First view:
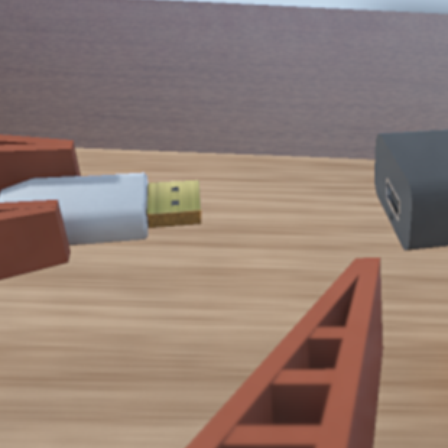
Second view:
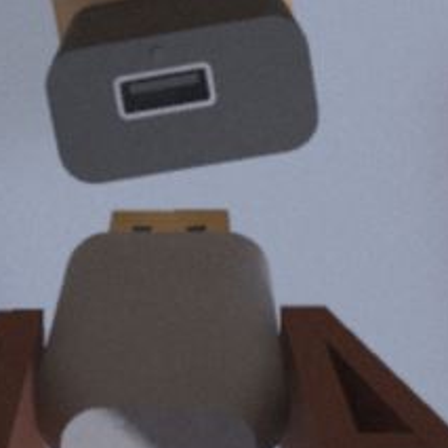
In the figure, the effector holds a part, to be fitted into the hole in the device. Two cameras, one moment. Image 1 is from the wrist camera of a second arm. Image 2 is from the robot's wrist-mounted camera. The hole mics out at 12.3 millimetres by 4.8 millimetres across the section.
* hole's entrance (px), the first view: [392, 198]
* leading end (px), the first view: [200, 201]
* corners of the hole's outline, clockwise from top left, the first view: [387, 180], [399, 202], [398, 218], [386, 195]
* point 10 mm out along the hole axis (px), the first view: [355, 202]
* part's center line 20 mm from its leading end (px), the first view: [110, 207]
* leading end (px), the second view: [170, 229]
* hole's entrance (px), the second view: [164, 91]
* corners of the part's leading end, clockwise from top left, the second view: [111, 209], [229, 208], [229, 250], [112, 250]
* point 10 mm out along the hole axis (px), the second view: [164, 107]
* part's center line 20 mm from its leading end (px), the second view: [166, 313]
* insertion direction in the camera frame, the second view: [0.03, -0.23, 0.97]
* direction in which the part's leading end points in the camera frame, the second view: [0.06, -0.26, 0.96]
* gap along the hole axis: 48.1 mm
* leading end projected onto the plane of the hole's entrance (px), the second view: [169, 116]
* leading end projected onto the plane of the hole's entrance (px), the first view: [393, 186]

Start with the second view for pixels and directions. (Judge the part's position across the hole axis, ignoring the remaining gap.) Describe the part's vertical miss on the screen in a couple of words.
Too far down

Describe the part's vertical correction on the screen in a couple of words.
Move it up

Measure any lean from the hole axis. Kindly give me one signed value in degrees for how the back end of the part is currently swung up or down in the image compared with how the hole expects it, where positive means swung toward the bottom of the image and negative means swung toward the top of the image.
+2°

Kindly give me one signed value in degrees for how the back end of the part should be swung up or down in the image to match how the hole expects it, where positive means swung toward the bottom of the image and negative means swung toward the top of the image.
-2°

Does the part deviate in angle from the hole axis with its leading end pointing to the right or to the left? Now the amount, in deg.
1 degree right

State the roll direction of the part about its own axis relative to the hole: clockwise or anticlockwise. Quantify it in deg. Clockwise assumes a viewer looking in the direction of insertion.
9 degrees clockwise

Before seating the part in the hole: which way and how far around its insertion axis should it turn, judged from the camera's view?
counterclockwise 9°
